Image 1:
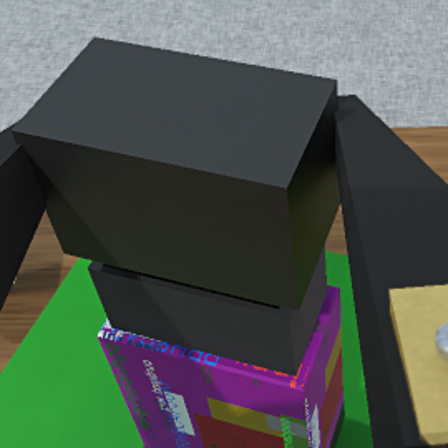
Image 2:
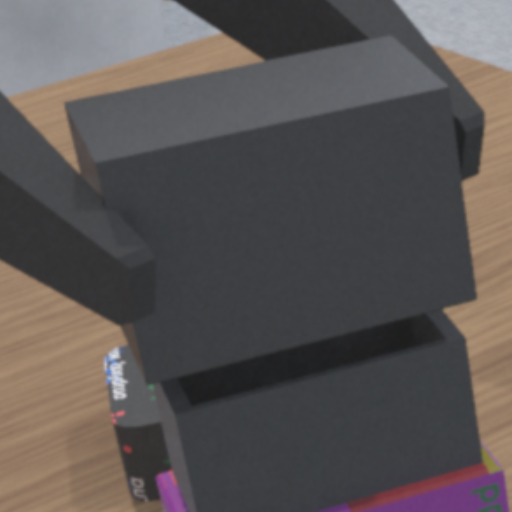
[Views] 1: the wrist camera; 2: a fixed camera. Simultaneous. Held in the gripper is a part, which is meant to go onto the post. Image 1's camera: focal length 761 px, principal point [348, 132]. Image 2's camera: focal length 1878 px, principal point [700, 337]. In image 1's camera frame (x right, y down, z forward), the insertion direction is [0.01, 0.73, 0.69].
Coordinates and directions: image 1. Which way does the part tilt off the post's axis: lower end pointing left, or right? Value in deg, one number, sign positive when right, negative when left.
0
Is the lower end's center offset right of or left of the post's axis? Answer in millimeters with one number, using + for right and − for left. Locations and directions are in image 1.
0
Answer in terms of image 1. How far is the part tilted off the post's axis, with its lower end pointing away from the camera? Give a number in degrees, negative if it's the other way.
0
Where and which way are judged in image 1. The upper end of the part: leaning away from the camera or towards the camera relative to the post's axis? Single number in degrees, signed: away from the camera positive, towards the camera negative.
0
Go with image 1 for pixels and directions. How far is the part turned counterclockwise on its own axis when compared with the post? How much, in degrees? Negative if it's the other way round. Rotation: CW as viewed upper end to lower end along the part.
0
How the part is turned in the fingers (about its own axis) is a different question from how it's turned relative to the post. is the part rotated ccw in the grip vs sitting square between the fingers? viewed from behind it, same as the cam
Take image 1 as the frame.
no
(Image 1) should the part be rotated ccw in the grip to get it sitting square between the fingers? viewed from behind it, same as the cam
yes
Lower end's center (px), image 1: [206, 228]
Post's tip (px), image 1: [208, 249]
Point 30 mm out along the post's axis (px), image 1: [182, 130]
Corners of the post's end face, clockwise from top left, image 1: [138, 190], [324, 231], [289, 318], [87, 268]
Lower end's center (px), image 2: [293, 306]
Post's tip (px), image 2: [304, 344]
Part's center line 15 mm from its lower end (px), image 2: [274, 202]
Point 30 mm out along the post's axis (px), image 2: [266, 135]
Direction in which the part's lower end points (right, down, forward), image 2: [0.07, 0.88, 0.46]
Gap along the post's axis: 6 mm
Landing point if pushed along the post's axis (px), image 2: [301, 346]
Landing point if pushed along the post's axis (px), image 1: [211, 249]
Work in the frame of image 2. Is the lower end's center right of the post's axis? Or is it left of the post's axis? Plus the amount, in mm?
0 mm
